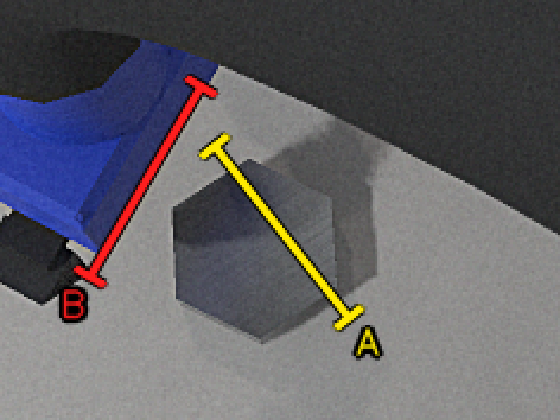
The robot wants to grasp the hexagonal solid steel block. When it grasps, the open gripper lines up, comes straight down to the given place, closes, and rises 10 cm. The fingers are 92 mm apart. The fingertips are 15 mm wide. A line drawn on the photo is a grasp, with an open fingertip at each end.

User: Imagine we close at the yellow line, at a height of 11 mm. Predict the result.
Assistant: It's held firmly, and lifts cleanly.
